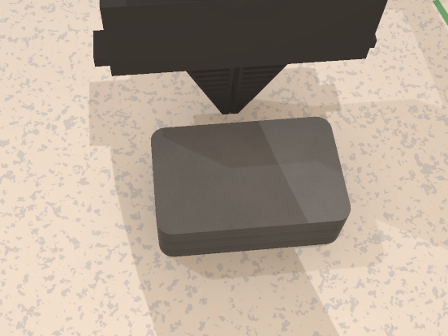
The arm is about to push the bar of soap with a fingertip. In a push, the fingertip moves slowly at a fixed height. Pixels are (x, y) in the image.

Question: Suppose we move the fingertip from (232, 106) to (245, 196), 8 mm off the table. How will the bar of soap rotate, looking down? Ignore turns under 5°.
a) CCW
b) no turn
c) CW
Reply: b
